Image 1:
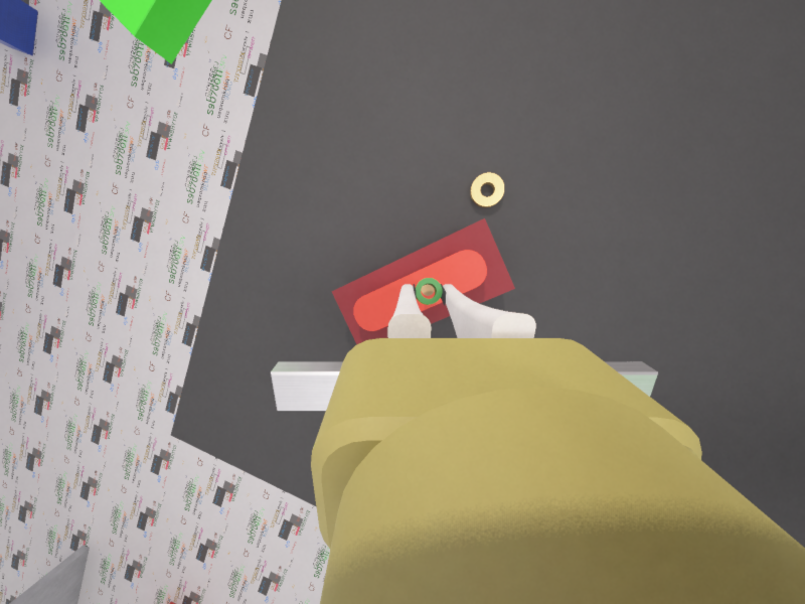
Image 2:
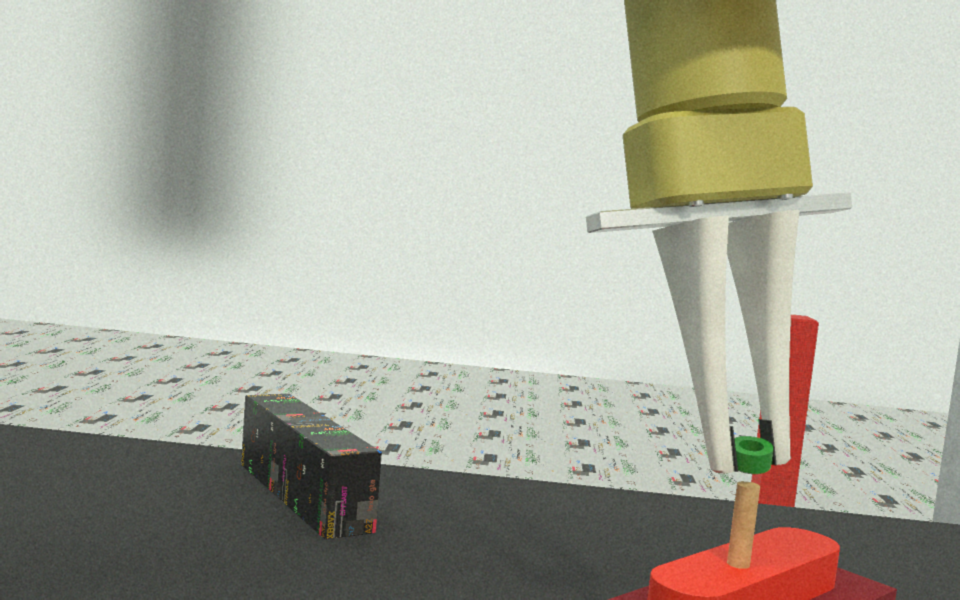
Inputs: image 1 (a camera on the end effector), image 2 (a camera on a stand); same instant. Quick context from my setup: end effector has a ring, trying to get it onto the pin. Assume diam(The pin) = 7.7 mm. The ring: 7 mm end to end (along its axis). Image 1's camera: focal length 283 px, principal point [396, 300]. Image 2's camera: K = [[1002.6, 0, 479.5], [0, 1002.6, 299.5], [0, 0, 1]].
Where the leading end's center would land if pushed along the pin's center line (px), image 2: [746, 483]
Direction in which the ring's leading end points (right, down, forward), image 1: [0.01, 0.05, 1.00]

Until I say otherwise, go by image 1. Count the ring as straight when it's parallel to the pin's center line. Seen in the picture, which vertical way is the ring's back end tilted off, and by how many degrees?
Up, 10.4°

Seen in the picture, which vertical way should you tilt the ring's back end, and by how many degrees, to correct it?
Down, 10.4°
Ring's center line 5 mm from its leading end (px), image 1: [428, 291]
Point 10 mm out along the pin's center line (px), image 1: [427, 290]

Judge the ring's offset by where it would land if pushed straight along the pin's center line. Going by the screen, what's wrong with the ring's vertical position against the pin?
It's low
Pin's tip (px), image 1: [427, 289]
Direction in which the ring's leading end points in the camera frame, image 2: [-0.01, 0.94, 0.33]

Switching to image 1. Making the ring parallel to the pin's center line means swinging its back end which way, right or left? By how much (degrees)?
Left, 8.1 degrees
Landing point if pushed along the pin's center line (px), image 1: [427, 290]
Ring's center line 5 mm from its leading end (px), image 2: [750, 451]
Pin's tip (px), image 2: [748, 484]
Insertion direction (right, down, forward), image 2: [-0.09, 0.99, 0.12]
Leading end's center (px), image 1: [427, 292]
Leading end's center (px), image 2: [749, 464]
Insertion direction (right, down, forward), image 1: [0.15, -0.13, 0.98]
